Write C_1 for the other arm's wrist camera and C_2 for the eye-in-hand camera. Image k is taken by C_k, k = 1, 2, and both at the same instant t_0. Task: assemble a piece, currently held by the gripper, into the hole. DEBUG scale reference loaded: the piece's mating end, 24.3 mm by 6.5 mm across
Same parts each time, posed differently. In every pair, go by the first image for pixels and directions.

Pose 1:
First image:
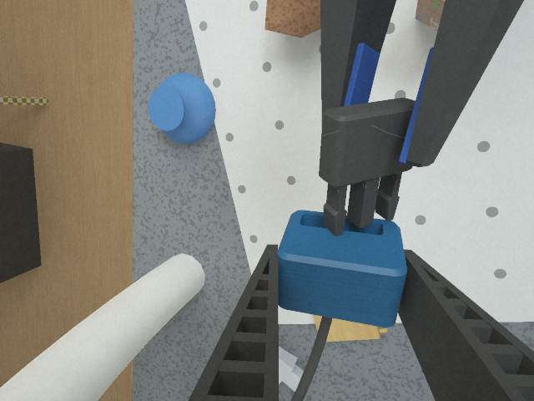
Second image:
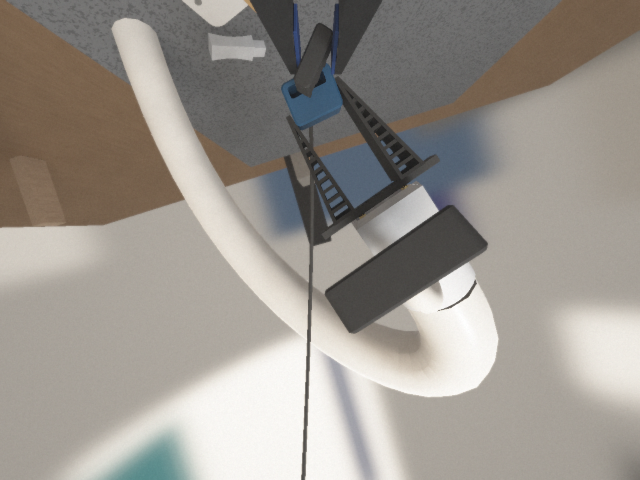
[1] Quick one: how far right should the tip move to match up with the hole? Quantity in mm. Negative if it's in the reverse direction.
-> -5.4

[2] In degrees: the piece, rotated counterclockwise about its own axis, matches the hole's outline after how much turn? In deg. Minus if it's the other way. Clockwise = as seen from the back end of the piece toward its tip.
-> -38.4

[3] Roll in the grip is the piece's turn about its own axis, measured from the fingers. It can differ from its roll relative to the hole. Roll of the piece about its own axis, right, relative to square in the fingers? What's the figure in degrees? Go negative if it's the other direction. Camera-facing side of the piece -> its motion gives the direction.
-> -27.8
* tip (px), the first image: [359, 222]
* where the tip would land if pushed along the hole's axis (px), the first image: [358, 224]

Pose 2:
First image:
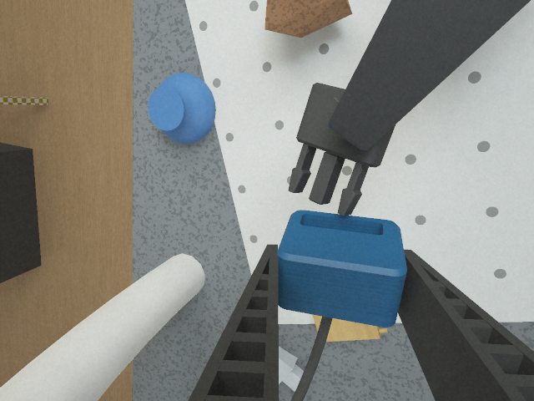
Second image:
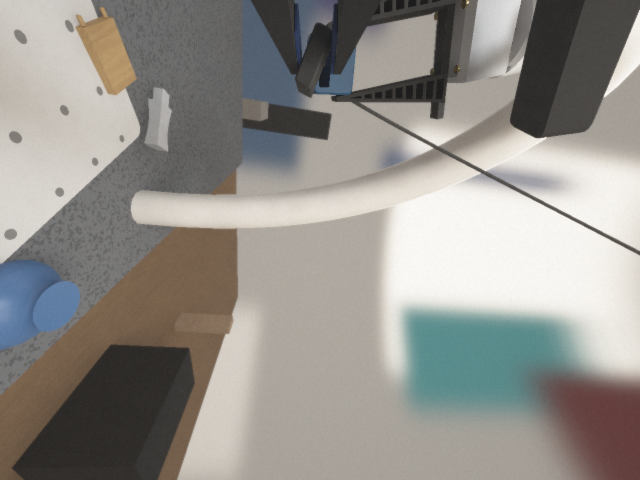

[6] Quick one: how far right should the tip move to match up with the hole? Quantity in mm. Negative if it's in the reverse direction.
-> 7.7

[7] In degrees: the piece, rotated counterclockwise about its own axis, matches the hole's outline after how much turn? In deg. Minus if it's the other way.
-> 24.7

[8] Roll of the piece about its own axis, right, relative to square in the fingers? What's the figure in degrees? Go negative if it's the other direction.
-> -24.7

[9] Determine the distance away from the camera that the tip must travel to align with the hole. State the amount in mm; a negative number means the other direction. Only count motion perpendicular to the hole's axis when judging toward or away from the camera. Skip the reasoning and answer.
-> -8.3
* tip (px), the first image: [318, 202]
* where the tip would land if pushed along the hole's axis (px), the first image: [318, 209]

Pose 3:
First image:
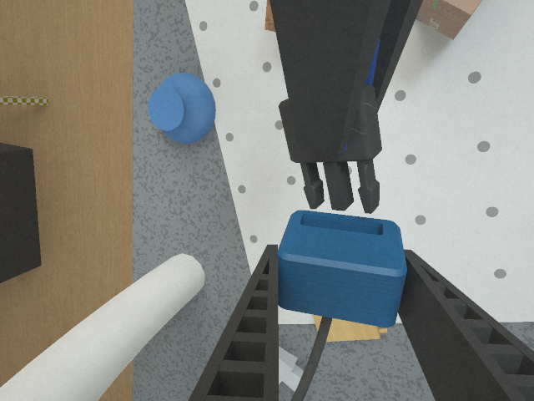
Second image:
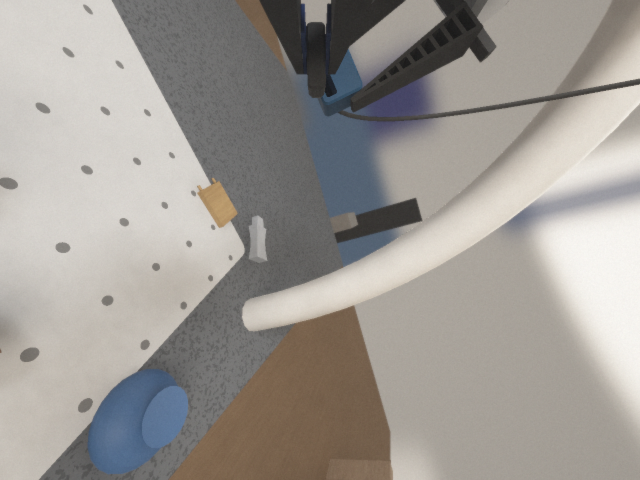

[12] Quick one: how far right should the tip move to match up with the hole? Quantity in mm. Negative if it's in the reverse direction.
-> -0.1

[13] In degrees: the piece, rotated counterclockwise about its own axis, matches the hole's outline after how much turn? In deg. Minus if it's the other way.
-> 22.8

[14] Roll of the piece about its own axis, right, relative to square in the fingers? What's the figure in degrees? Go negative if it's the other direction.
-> 1.2

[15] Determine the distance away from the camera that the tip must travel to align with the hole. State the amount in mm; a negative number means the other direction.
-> -6.0
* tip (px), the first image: [343, 206]
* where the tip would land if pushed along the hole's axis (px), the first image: [342, 214]

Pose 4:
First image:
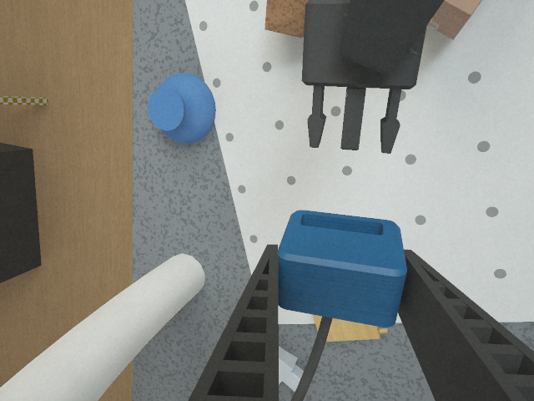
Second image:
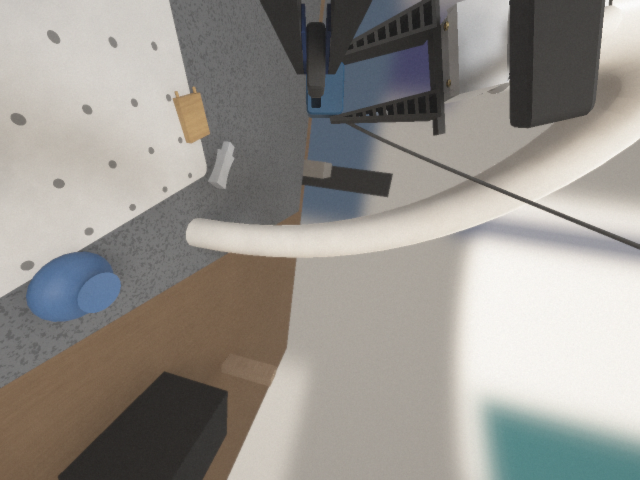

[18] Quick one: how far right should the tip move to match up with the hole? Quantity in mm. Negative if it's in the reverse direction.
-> 0.0

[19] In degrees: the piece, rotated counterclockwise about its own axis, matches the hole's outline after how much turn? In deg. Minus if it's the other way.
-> 0.0

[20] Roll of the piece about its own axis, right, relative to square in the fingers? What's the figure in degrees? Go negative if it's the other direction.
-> 0.0

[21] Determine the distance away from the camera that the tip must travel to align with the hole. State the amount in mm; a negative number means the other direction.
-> 0.0
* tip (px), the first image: [349, 146]
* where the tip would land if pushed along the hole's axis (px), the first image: [341, 223]

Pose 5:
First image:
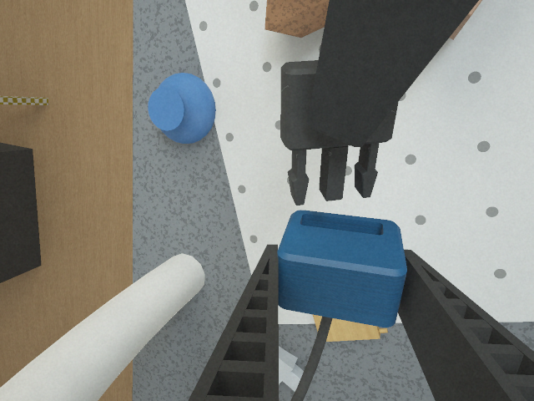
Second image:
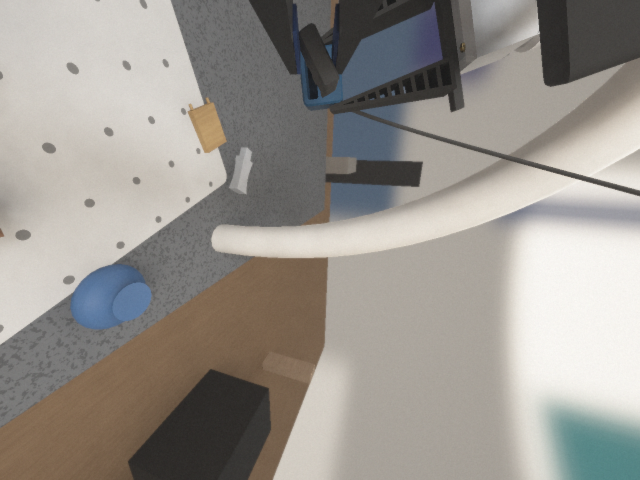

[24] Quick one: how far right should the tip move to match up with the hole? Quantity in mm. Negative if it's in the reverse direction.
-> 4.0

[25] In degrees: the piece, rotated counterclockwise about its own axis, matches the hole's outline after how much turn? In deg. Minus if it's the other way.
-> -23.7

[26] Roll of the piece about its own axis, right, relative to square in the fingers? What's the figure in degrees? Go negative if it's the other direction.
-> 29.7

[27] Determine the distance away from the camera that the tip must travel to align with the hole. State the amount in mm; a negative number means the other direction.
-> 5.8
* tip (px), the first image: [330, 195]
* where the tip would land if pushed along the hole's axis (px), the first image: [326, 231]

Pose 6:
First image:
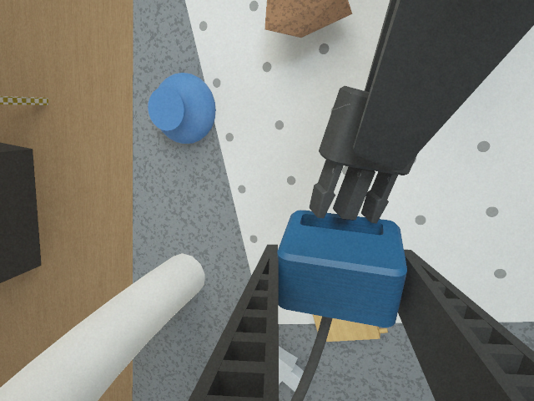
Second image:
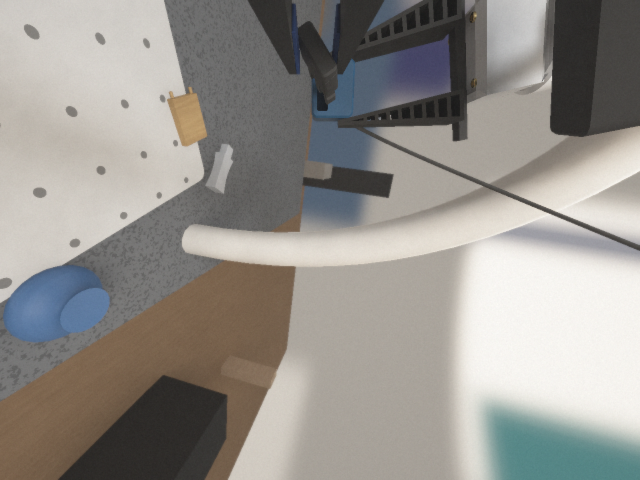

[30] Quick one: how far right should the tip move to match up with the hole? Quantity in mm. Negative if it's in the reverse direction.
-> -0.4

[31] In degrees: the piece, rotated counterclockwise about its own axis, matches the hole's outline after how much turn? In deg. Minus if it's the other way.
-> -31.7

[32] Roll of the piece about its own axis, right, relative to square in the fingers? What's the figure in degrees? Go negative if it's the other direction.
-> 30.9

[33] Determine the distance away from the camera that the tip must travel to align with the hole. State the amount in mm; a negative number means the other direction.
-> 0.0
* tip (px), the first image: [343, 215]
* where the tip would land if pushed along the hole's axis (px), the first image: [342, 224]
